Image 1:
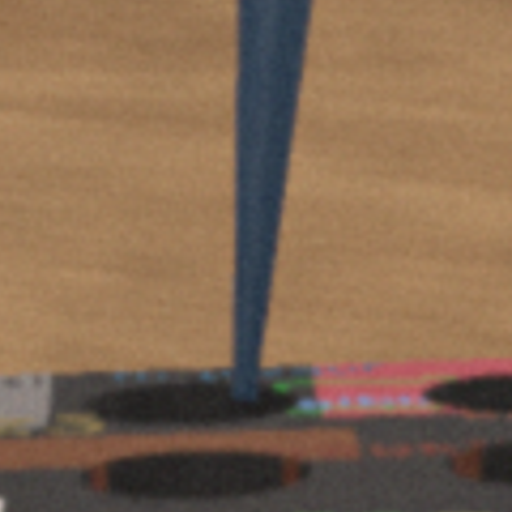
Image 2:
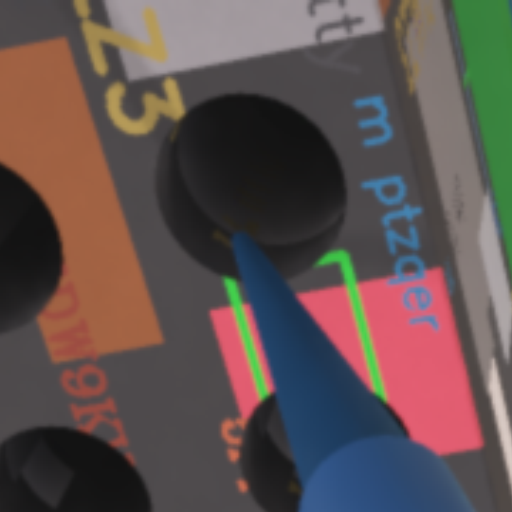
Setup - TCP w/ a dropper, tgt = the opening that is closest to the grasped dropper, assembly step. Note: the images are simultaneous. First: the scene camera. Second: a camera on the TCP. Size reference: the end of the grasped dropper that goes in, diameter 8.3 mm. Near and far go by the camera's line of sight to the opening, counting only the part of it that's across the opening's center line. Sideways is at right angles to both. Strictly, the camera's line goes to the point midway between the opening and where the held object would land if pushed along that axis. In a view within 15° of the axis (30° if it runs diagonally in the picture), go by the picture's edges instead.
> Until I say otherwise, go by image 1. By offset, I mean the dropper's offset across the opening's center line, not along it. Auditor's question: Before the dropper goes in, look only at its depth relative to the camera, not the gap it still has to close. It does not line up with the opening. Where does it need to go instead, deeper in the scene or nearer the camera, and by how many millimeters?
Deeper in the scene, 2 mm
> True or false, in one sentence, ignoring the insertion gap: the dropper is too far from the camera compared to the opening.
False, it is not too far from the camera.
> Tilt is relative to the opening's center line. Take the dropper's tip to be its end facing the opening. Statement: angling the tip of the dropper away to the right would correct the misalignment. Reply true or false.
true
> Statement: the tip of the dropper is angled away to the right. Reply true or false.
false
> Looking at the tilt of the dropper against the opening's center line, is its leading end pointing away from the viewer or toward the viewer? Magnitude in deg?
toward, 18 degrees
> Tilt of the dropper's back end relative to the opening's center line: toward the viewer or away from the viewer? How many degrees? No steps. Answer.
away, 18 degrees
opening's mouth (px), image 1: [190, 403]
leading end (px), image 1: [243, 400]
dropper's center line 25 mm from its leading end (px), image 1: [271, 46]
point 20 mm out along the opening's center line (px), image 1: [188, 119]
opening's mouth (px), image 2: [251, 191]
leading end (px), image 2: [241, 241]
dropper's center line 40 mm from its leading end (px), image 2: [343, 439]
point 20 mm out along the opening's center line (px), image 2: [210, 272]
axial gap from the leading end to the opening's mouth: 0 mm
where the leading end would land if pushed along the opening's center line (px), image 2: [242, 239]
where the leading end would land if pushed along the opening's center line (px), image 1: [243, 406]
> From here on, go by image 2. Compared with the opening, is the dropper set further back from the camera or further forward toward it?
Further back
